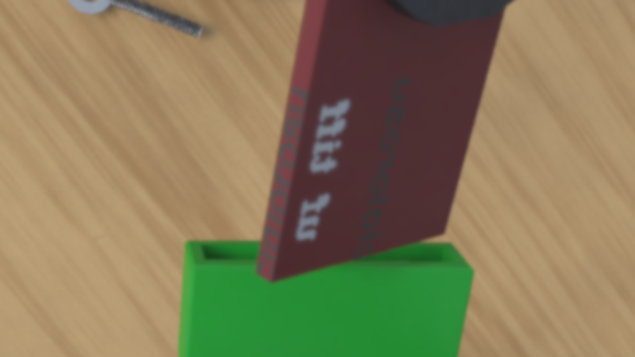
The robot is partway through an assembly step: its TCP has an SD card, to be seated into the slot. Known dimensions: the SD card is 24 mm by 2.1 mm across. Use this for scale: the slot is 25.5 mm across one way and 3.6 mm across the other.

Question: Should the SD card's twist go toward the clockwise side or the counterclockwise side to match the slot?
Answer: clockwise

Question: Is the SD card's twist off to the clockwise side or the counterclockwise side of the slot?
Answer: counterclockwise

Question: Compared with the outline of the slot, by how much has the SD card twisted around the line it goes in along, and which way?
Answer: Anticlockwise, 33°.

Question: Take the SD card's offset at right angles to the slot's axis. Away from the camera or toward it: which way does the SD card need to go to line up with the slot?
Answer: away

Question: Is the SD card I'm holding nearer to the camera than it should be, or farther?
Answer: It's nearer than it should be.

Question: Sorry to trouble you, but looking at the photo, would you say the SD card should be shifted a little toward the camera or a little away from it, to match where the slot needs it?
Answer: away

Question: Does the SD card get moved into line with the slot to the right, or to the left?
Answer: left

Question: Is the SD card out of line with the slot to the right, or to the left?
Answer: right

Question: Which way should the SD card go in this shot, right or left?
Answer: It should go left.

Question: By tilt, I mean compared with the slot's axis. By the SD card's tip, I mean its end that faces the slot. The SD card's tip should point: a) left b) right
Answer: b

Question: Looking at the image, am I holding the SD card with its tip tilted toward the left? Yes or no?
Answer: Yes

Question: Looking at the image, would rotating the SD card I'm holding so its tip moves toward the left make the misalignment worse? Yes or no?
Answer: Yes
